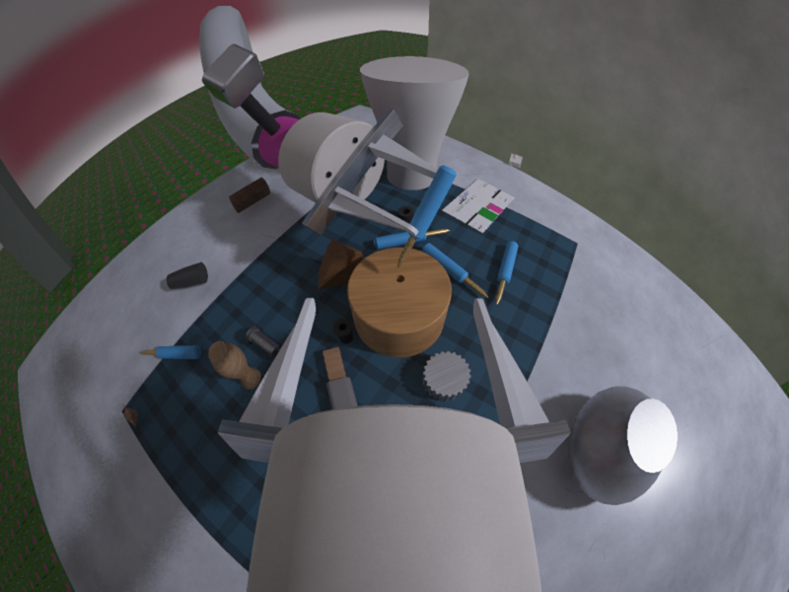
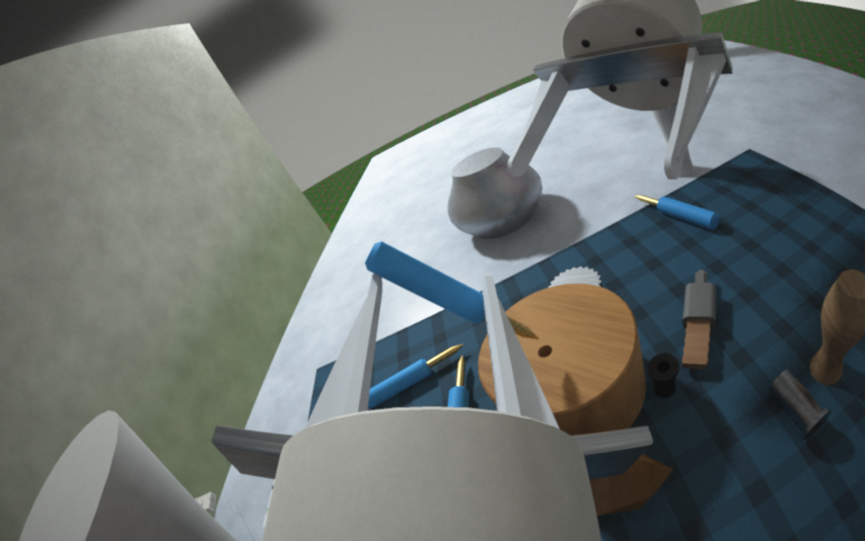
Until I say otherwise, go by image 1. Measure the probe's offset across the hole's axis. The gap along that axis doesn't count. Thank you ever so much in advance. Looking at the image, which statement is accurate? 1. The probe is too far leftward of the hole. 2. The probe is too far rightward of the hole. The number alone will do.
1
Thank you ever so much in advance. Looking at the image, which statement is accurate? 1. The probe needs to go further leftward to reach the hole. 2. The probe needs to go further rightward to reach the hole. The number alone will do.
2
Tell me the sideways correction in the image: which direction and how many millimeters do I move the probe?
Right, 2 mm
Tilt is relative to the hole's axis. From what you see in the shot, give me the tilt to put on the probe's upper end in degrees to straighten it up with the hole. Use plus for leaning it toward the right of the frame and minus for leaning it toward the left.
-24°
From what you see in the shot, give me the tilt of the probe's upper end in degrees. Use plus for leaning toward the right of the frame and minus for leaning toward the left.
24°
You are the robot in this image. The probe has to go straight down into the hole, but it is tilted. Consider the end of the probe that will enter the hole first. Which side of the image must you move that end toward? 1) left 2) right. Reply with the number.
2
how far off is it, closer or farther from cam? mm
farther, 1 mm
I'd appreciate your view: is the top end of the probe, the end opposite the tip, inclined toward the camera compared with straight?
No
